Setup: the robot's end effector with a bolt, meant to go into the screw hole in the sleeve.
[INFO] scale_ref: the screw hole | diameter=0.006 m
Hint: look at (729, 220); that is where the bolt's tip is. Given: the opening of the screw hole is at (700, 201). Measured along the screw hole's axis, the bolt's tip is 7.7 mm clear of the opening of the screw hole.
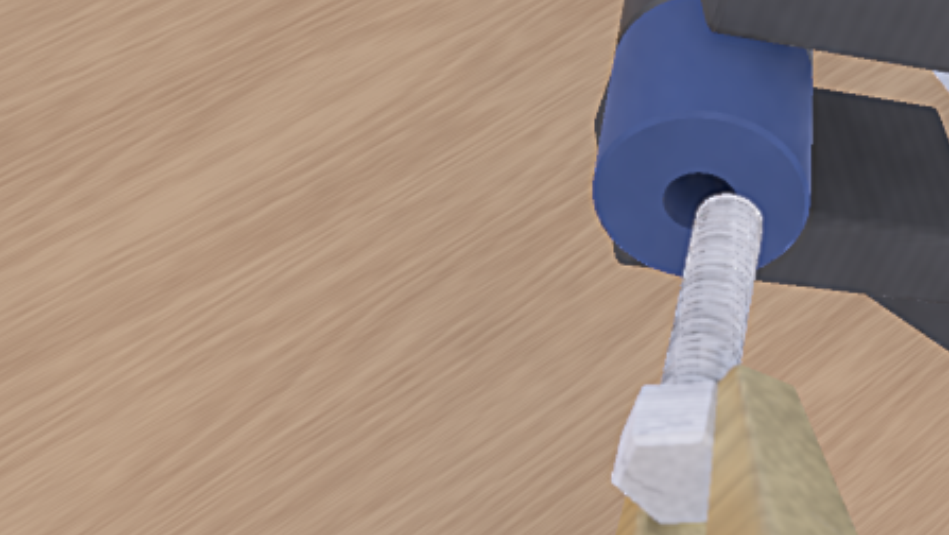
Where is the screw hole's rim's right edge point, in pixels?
(738, 205)
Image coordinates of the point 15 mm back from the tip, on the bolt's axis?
(704, 356)
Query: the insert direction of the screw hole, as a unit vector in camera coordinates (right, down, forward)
[0.06, -0.70, 0.71]
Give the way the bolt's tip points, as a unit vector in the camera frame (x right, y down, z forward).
[0.13, -0.65, 0.75]
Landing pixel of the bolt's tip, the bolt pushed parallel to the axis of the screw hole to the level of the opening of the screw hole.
(734, 154)
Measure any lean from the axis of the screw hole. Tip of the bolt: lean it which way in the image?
Left
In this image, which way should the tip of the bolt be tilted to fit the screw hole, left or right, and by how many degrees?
Left, 4 degrees
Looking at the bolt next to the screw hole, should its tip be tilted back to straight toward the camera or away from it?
Its tip should be tilted back toward the camera.
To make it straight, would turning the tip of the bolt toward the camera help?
Yes
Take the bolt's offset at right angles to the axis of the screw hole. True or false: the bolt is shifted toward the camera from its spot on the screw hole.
True
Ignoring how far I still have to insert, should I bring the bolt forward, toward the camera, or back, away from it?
I should bring it back.
